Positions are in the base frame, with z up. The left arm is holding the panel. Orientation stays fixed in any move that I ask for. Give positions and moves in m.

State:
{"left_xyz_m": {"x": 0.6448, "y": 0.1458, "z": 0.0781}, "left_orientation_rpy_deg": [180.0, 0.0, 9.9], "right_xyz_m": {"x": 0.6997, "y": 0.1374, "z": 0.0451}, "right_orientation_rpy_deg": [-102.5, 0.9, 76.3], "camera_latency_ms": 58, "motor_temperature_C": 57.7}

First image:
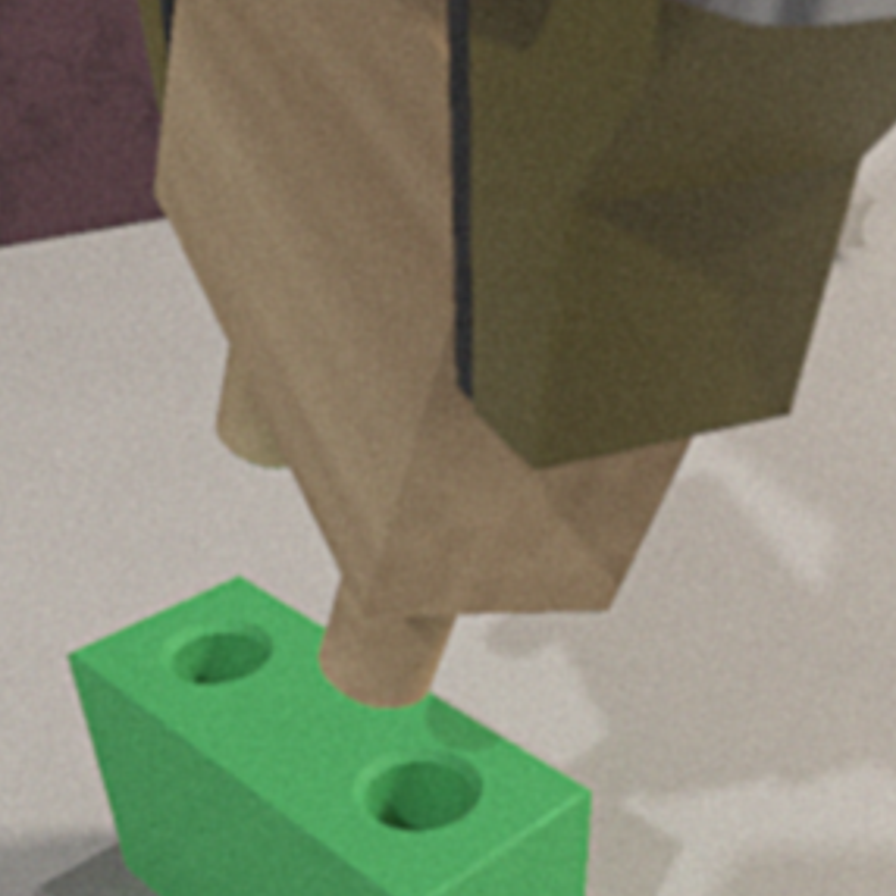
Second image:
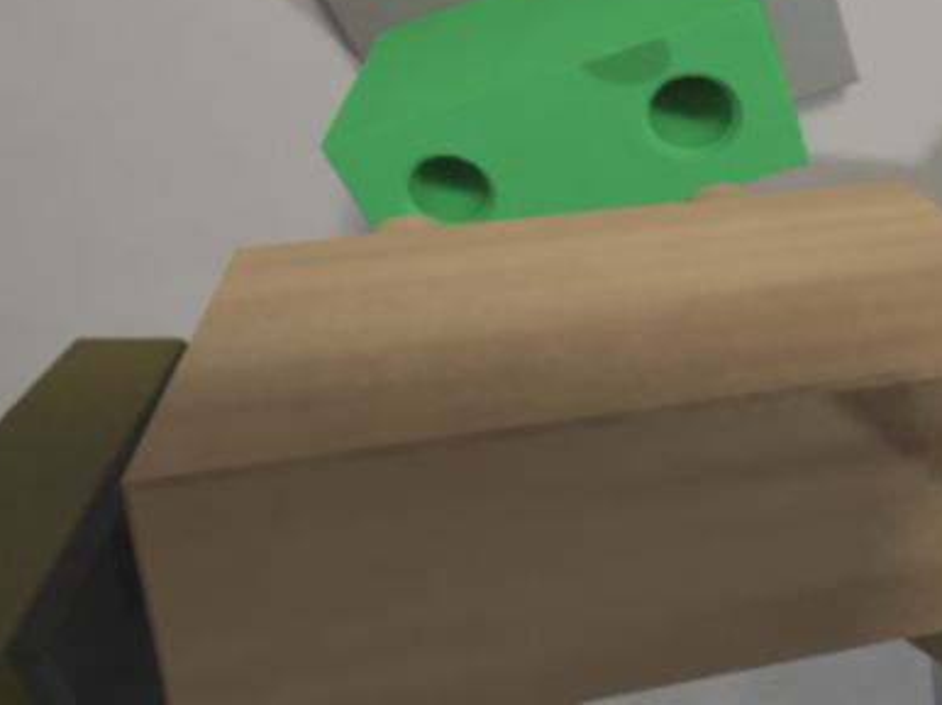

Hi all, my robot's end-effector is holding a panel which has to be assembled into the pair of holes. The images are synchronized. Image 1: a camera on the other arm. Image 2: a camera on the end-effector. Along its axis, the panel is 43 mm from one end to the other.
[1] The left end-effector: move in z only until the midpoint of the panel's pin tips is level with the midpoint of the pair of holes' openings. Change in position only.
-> {"x": 0.0000, "y": 0.0000, "z": -0.0174}
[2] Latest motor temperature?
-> 57.7 C
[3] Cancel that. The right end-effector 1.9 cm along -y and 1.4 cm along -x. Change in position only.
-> {"x": -0.0140, "y": -0.0190, "z": 0.0000}
